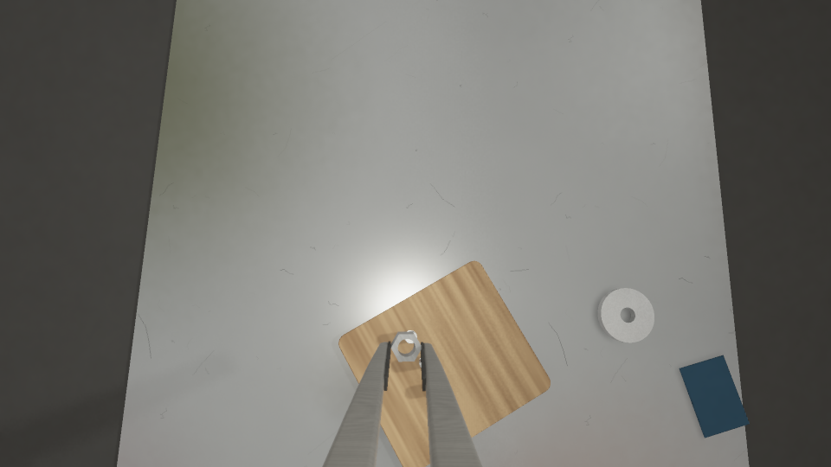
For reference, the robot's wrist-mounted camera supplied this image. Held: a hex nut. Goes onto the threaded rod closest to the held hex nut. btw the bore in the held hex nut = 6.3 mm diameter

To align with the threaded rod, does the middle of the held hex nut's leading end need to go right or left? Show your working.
Leading end at (405, 344), threaded rod at (410, 337)
Gap along the axis ≈ 46.8 mm
Pushed straight on, it lands at (405, 337)
Its miss has a component of 5.3 px left
Scale that way ≈ 2.13 px/mm
Offset = 5.3 / 2.13 = 2.5 mm
=> right

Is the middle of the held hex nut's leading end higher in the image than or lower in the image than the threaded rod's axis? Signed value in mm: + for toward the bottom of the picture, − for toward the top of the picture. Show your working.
Leading end at (405, 344), threaded rod at (410, 337)
Gap along the axis ≈ 46.8 mm
Pushed straight on, it lands at (405, 337)
Its miss has a component of 0.2 px toward the top of the picture
Scale that way ≈ 2.18 px/mm
Offset = 0.2 / 2.18 = 0.1 mm
=> -0.1

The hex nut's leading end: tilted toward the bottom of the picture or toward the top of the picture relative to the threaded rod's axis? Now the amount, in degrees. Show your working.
Leading end at (405, 344)
10 mm back along its center line: (408, 350)
If it were straight, that would be at (405, 347)
The difference has a component of 3.7 px toward the bottom of the picture
At about 3.01 px/mm, that's 3.7 / 3.01 = 1.2 mm
Its back end leans asin(1.2 / 10) = 7° that way, so its leading end points toward the top of the picture
=> 7° up

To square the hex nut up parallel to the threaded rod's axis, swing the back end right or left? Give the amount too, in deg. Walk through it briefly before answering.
Leading end at (405, 344)
10 mm back along its center line: (408, 350)
If it were straight, that would be at (405, 347)
The difference has a component of 3.0 px right
At about 2.93 px/mm, that's 3.0 / 2.93 = 1.0 mm
Its back end leans asin(1.0 / 10) = 6° that way, so its leading end points left
=> 6° left
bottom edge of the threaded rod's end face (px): (410, 343)
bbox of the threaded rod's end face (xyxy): [404, 331, 417, 343]
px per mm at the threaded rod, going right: 2.1
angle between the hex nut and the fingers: 15°
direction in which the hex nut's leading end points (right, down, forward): [-0.12, 0.05, 0.99]
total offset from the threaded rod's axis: 2.5 mm
